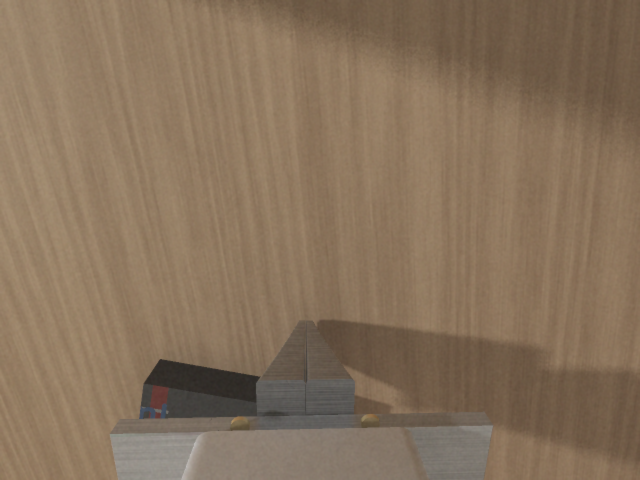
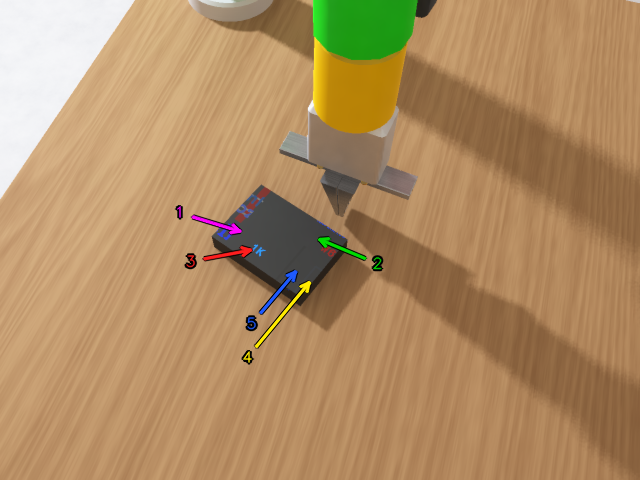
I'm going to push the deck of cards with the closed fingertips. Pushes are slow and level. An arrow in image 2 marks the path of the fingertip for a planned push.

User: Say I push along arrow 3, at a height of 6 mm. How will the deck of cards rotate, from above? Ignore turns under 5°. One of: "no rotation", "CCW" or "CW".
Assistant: CW
